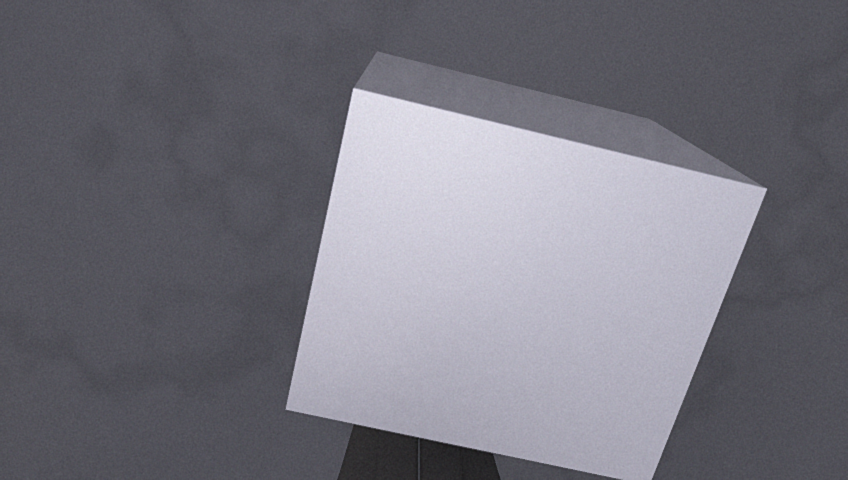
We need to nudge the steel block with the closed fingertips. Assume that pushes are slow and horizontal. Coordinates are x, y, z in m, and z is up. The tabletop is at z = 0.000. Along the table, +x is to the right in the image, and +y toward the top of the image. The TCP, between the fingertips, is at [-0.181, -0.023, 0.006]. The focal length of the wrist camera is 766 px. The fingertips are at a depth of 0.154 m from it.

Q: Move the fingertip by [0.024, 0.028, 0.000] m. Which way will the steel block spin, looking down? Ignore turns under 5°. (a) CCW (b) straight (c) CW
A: a
